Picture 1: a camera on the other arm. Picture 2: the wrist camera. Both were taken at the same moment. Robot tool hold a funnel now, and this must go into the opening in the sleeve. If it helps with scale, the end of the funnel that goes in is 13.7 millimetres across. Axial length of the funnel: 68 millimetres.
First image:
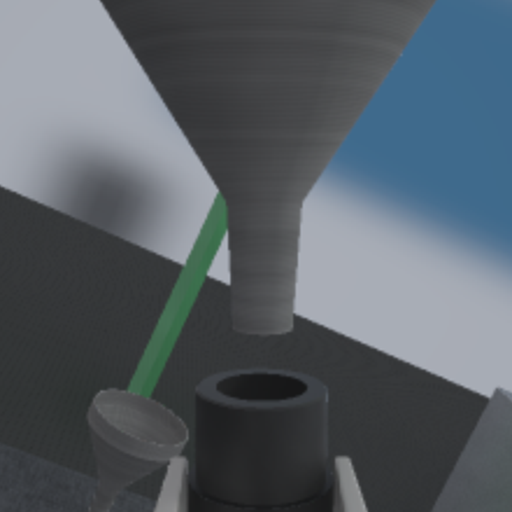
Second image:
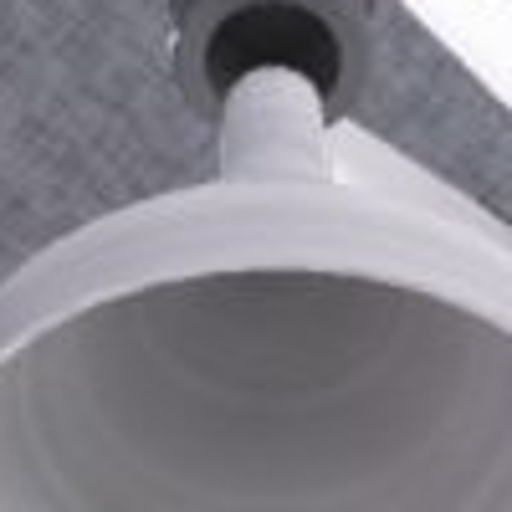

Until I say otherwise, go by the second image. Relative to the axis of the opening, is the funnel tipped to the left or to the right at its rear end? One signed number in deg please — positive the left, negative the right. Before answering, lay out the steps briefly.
Leading end at (273, 109)
50 mm back along its center line: (274, 404)
If it were straight, that would be at (274, 404)
The difference has a component of 0.0 px to the right
At about 11.15 px/mm, that's 0.0 / 11.15 = 0.0 mm
Its rear end leans asin(0.0 / 50) = 0° that way
So: 0
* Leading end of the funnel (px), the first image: (262, 327)
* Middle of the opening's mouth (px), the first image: (261, 386)
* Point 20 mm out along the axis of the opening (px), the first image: (263, 278)
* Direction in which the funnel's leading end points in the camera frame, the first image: [-0.01, 0.99, 0.10]
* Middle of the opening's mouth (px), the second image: (272, 62)
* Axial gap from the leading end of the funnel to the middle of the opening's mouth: 10.9 mm
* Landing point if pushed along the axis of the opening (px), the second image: (272, 62)
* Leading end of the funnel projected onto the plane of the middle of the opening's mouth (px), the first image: (261, 386)
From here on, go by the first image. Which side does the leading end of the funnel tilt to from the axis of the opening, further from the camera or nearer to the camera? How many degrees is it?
0°
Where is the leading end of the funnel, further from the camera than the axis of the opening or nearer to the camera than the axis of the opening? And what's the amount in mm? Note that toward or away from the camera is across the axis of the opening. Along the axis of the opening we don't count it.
0.0 mm
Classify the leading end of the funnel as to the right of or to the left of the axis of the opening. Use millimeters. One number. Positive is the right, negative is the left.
0.0
